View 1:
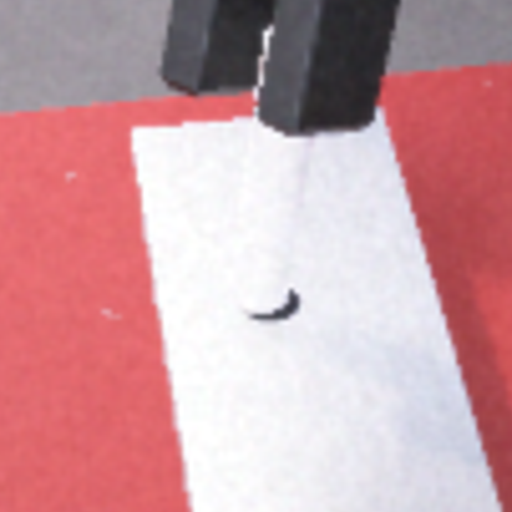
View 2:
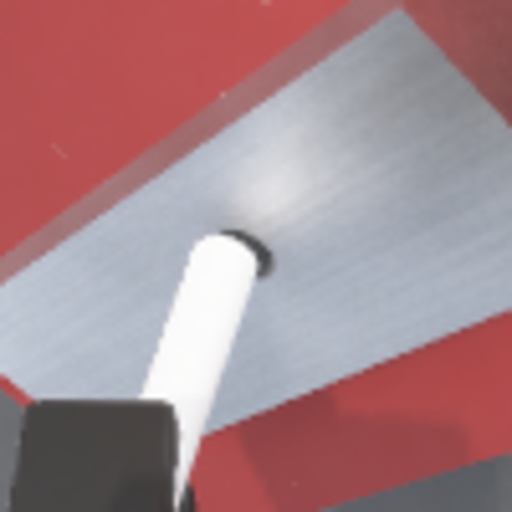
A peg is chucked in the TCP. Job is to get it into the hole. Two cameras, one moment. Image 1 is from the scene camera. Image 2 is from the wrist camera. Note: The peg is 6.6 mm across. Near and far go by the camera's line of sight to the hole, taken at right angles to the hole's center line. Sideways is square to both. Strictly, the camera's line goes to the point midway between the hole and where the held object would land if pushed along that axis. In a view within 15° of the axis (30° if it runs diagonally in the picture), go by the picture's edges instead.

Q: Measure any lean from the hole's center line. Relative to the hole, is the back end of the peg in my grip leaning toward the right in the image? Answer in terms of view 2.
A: Yes

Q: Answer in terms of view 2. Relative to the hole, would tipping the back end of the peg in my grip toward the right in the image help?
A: No
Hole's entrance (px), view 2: [246, 254]
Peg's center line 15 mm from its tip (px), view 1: [275, 180]
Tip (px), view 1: [255, 302]
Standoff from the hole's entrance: 0.6 mm
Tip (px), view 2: [229, 248]
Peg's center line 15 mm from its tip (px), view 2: [186, 372]
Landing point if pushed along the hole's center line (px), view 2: [231, 245]
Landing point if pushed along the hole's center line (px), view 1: [255, 307]
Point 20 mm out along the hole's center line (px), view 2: [154, 399]
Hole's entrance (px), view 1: [270, 303]
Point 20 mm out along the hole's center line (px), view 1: [259, 140]

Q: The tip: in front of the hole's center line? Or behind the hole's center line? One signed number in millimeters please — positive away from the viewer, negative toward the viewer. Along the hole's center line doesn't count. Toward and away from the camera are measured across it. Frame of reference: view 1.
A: -0.6
